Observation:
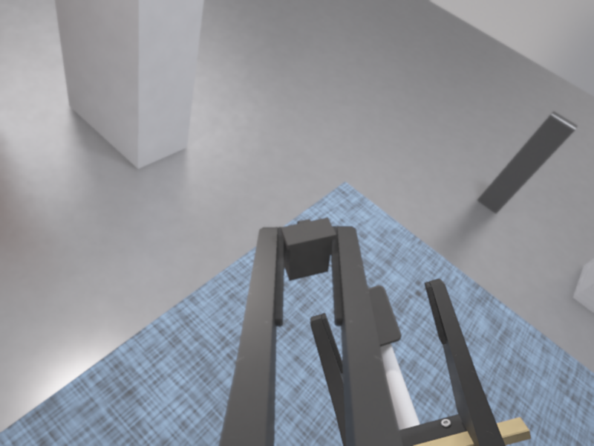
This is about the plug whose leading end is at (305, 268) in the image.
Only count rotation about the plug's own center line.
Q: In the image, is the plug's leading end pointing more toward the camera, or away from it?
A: Away
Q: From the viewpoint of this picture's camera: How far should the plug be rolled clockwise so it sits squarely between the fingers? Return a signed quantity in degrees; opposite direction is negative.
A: 17
